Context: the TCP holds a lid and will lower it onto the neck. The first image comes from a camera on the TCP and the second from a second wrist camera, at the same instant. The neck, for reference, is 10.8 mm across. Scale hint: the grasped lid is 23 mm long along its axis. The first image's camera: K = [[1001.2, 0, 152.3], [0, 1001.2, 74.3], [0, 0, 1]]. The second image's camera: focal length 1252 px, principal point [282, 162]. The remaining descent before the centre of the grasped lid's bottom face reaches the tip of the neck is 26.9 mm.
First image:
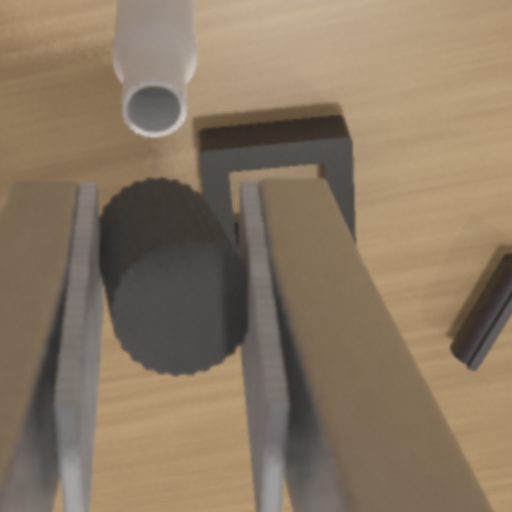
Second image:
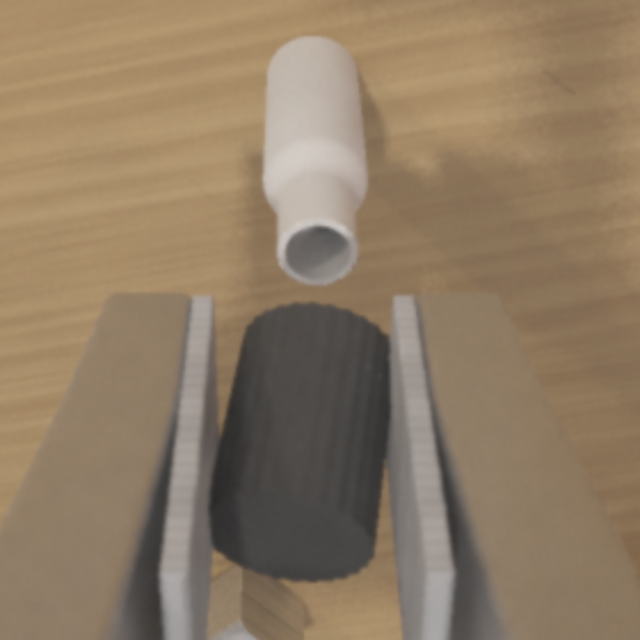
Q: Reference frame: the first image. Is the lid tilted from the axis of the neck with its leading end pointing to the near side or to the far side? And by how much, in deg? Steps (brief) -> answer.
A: Leading end at [155, 235]
20 mm back along its center line: [179, 297]
If it were straight, that would be at [155, 334]
The difference has a component of 32.2 px to the near side
At about 6.26 px/mm, that's 32.2 / 6.26 = 5.1 mm
Its back end leans asin(5.1 / 20) = 15° that way, so its leading end points to the far side
Final answer: Far side, 15°
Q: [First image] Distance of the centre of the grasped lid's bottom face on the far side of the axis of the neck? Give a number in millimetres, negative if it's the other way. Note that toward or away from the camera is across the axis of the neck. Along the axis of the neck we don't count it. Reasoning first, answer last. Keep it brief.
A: The first image: leading end at [155, 235], neck at [154, 109]
The second image: leading end at [319, 351], neck at [317, 253]
Let g be the gap along the axis, d the offset away from the first image's camera, and s the offset to the right in the first image
s ≈ 0.5 mm
In the first image it looks 17.8 mm out along the axis: 0.5 g + 0.87 d = 17.8
In the second image it looks 11.0 mm out along the axis: 0.57 g - 0.82 d - 0.05 s = 11.0
Solving: g = 26.7 mm, d = 5.1 mm
Final answer: +5.1
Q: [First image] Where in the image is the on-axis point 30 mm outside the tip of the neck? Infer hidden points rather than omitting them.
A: [152, 219]
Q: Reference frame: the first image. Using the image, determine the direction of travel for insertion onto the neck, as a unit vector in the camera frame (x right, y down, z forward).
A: [0.01, -0.47, 0.88]
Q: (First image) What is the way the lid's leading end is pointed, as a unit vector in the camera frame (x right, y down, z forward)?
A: [-0.14, -0.22, 0.96]
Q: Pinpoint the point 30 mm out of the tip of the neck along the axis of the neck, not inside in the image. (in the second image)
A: [322, 404]
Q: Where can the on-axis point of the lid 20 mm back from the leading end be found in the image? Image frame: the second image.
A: [292, 510]
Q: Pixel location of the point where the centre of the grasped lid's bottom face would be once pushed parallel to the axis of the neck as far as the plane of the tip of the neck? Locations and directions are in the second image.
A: [315, 221]
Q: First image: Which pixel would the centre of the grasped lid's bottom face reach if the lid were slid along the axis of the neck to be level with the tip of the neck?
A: [156, 136]
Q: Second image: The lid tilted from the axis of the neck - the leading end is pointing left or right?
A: Right
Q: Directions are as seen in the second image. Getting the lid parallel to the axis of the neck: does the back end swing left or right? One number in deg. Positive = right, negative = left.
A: +9
